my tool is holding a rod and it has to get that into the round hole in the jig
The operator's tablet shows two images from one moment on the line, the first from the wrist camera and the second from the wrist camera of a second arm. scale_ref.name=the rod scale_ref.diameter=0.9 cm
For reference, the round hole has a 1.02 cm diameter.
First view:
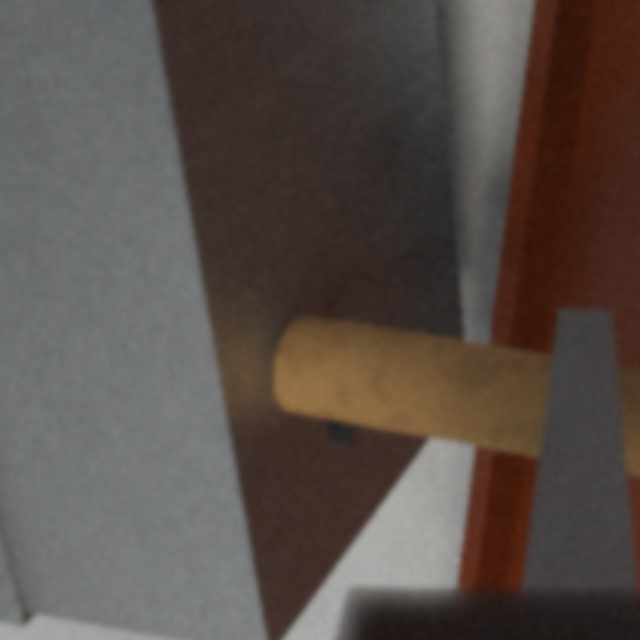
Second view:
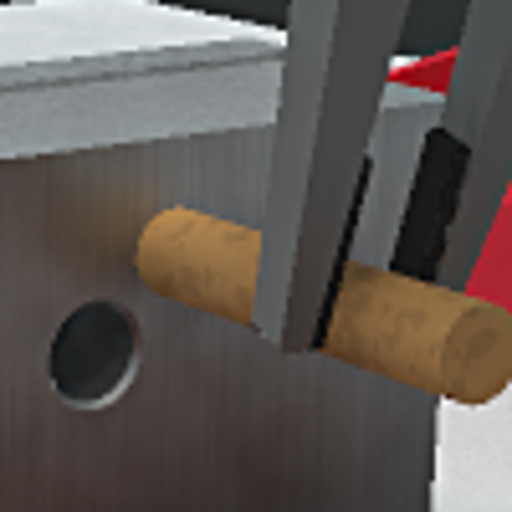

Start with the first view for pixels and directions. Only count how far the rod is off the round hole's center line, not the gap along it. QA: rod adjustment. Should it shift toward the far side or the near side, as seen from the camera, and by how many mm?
Far side, 12.8 mm
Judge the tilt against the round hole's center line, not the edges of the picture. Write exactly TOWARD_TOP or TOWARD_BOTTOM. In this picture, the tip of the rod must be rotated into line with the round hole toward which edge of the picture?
TOWARD_BOTTOM
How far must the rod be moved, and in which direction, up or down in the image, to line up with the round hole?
2.3 mm down
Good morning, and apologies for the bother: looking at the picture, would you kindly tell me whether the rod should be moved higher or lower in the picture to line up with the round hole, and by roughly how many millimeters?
Lower, by 2.3 mm
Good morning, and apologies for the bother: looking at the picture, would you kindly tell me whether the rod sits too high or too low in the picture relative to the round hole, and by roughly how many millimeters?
Too high, by 2.3 mm
